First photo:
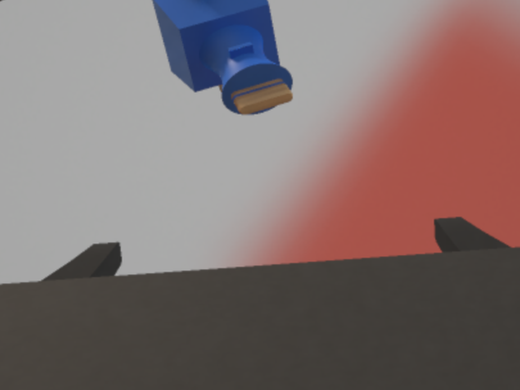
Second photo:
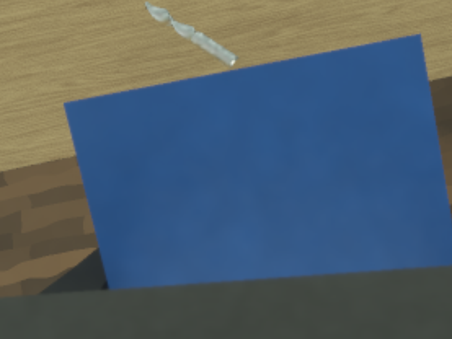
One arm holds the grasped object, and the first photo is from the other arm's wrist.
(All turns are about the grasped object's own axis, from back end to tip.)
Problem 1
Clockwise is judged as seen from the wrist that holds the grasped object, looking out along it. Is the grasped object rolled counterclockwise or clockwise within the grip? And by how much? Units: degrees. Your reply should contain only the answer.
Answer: 6.3 deg counterclockwise

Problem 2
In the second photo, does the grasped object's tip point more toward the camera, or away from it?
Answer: Away

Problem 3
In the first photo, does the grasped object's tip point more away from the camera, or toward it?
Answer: Toward

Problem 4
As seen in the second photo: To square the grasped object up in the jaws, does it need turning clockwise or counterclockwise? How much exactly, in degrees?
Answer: 6.3 deg clockwise

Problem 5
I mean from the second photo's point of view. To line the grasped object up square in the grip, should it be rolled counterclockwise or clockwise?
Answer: Clockwise

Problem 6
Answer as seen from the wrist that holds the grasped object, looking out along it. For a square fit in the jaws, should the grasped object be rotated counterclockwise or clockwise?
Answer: Clockwise
